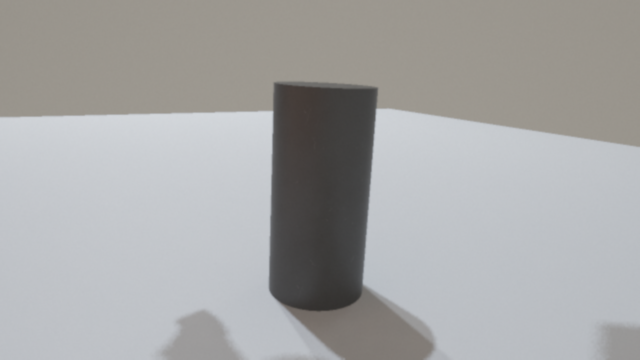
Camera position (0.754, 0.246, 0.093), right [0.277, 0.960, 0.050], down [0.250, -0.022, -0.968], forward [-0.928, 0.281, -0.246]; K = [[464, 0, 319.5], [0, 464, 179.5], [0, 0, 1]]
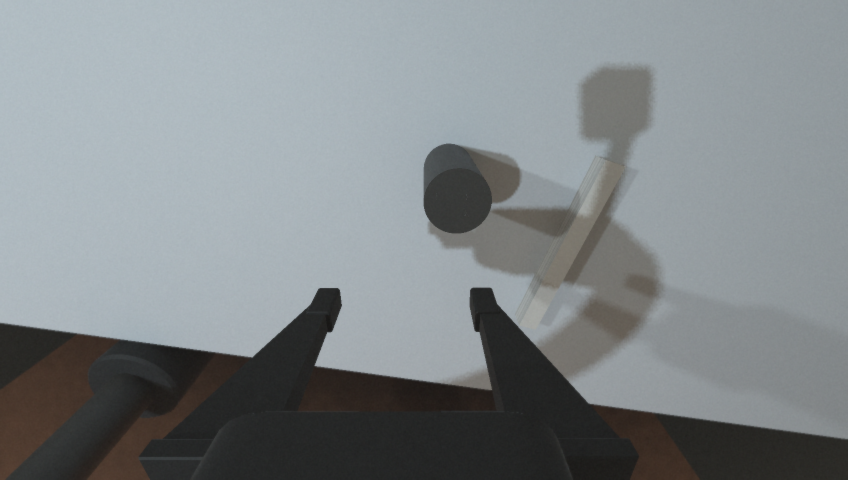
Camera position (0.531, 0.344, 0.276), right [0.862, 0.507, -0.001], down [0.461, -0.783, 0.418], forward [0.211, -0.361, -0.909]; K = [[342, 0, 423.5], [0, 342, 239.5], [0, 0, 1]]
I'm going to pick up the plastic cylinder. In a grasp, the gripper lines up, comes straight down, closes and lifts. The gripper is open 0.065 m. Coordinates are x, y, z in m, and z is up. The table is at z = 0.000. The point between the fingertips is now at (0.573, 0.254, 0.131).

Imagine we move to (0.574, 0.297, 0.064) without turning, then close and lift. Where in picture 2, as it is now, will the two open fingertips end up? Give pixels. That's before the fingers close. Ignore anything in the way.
(394, 190) and (496, 189)

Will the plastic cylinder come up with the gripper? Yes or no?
Yes
